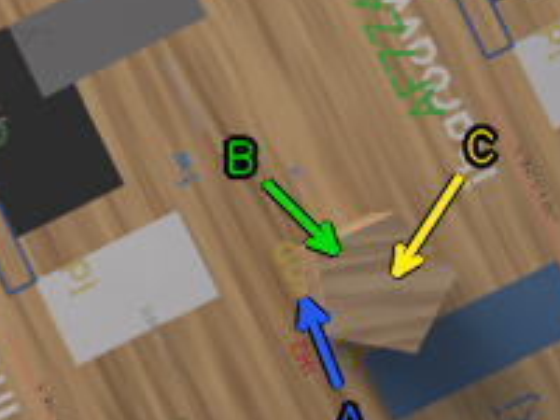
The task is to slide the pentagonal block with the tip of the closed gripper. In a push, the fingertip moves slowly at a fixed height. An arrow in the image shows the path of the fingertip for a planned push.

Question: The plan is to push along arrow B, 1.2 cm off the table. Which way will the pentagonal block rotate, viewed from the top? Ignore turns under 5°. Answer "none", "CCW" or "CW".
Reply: none
